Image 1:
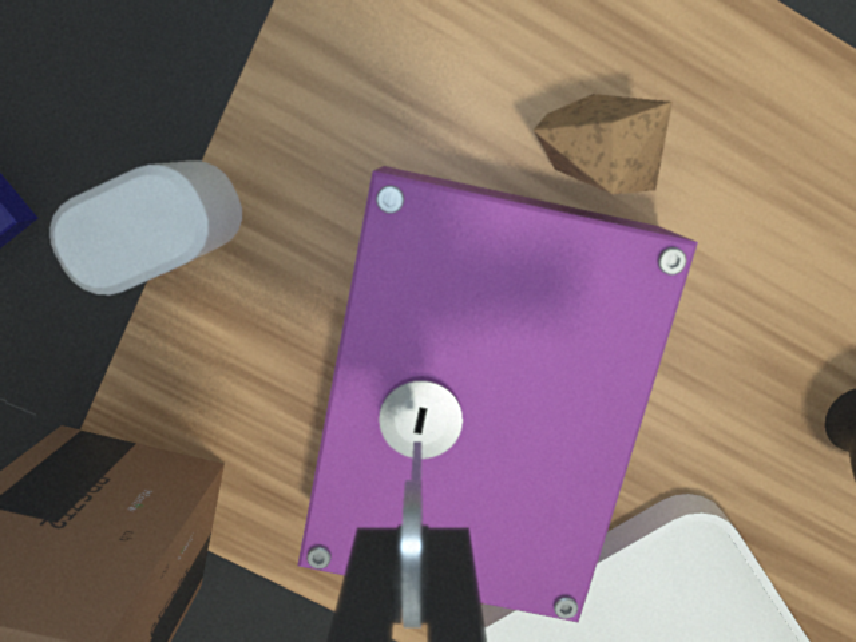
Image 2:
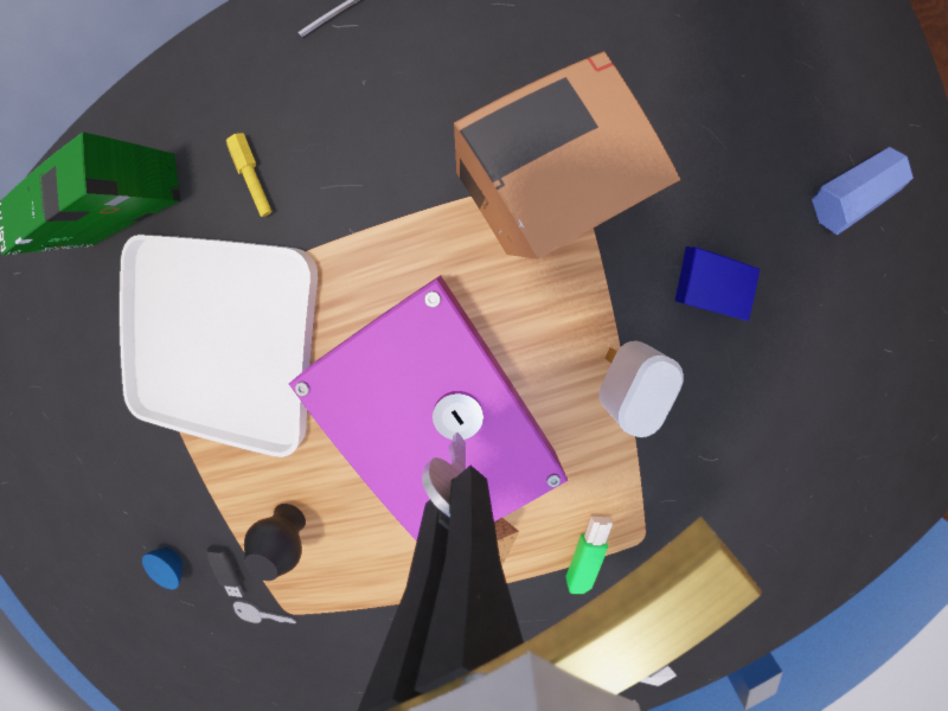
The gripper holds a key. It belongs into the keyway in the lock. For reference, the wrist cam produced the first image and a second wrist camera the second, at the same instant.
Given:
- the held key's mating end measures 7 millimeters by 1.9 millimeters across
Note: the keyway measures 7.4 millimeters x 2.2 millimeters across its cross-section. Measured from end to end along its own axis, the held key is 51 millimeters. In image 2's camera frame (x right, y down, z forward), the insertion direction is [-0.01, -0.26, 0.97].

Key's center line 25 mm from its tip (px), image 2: x=455, y=467
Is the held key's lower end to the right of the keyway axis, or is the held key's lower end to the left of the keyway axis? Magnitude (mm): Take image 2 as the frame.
0.0 mm
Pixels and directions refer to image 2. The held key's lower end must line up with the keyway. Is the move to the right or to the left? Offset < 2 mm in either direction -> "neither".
neither
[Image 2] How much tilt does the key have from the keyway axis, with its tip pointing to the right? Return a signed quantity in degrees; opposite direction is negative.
1
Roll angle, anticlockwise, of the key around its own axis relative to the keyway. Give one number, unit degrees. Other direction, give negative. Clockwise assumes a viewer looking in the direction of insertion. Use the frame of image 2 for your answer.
12
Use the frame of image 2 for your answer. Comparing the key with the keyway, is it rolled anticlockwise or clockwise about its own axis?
Anticlockwise
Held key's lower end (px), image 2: x=457, y=435
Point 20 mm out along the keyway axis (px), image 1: x=417, y=455
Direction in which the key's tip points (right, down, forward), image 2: [0.01, -0.26, 0.97]
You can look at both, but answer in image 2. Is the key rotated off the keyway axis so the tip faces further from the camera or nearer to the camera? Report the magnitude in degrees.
0 deg
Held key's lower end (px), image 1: x=418, y=449
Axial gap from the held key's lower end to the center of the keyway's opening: 17.1 mm
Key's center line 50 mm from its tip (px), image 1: x=411, y=587
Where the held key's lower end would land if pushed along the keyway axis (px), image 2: x=457, y=417
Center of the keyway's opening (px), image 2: x=457, y=417
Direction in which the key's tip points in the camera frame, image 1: [0.01, -0.26, 0.97]
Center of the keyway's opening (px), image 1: x=420, y=420
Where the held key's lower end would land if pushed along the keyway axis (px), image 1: x=420, y=420
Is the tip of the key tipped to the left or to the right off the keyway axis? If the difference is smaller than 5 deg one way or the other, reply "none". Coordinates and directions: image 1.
none
